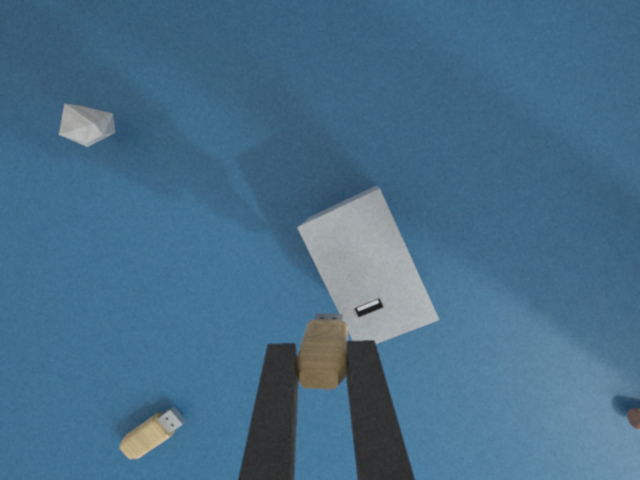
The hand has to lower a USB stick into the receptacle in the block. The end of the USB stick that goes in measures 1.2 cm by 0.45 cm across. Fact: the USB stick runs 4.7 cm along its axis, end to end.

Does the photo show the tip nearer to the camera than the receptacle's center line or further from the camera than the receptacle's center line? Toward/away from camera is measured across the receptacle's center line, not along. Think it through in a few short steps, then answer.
Tip at (329, 318), receptacle at (368, 307)
Gap along the axis ≈ 2.3 mm
Pushed straight in, it lands at (329, 316)
Its miss has a component of 13.1 px further from the camera
Scale that way ≈ 2.13 px/mm
Offset = 13.1 / 2.13 = 6.2 mm
Final answer: Further
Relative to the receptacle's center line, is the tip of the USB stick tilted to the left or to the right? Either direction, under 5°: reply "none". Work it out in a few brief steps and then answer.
Tip at (329, 318)
30 mm back along its center line: (323, 351)
If it were straight, that would be at (321, 352)
The difference has a component of 2.4 px to the right
At about 2.81 px/mm, that's 2.4 / 2.81 = 0.9 mm
Its rear end leans asin(0.9 / 30) = 2° that way, so its tip points to the left
Final answer: none
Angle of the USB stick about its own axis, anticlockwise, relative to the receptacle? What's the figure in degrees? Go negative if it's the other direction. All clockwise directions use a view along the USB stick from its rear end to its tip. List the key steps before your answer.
Across its tip, its midline runs from (315, 317) to (342, 318)
Matched to the receptacle, that would run from (316, 323) to (341, 313)
So it's rolled about 25° clockwise
Final answer: -25
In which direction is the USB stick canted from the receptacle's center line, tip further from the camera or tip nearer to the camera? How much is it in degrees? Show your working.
If it were straight, the USB stick would be seen about 24° from end-on
It's seen about 23° from end-on
Its rear end leans 24 - 23 = 1° nearer to the camera, so its tip points further from the camera
Final answer: Further, 1°
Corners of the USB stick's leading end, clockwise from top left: (315, 313), (342, 313), (342, 323), (315, 322)
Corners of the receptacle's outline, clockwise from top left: (353, 308), (379, 297), (384, 307), (358, 317)
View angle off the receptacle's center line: 22°
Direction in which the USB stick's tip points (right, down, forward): [0.09, -0.17, 0.98]
